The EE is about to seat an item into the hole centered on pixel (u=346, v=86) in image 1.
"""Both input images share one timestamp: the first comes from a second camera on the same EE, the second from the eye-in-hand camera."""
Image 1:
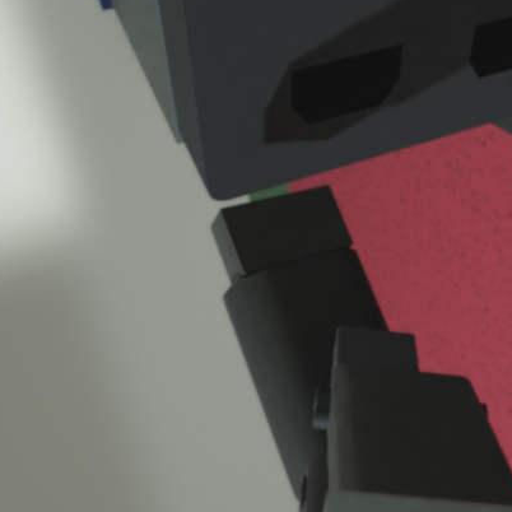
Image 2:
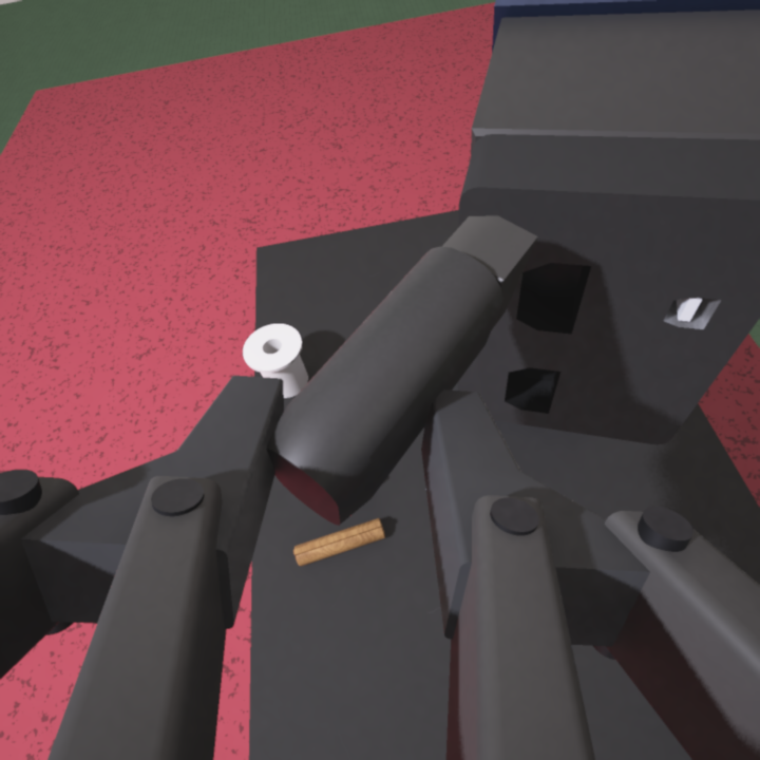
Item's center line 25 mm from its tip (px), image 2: (410, 359)
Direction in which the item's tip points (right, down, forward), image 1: [-0.37, -0.90, 0.23]
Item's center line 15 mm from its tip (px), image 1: (297, 292)
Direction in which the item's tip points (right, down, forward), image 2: [0.58, -0.71, 0.40]
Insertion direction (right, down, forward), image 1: [-0.43, -0.72, 0.55]
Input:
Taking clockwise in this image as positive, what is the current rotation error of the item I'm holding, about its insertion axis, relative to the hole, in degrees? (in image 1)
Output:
+11°
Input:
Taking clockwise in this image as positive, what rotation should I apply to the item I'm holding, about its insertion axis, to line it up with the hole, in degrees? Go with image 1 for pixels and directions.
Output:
-11°
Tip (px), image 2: (490, 261)
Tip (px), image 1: (265, 210)
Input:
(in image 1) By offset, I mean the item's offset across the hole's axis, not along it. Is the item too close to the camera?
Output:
No.
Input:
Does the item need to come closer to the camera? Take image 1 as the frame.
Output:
Yes.
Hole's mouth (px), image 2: (549, 299)
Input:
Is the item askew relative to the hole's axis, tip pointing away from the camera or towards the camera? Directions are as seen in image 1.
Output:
Towards
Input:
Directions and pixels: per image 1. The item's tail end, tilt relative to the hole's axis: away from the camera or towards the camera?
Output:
Away
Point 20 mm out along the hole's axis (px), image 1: (400, 163)
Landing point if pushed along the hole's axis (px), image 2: (498, 220)
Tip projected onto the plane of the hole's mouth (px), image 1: (243, 166)
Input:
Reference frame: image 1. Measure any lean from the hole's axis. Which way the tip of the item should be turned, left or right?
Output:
It should be turned to the left.
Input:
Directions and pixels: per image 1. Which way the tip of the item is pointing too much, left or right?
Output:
It points too much to the right.
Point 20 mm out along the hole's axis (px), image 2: (542, 375)
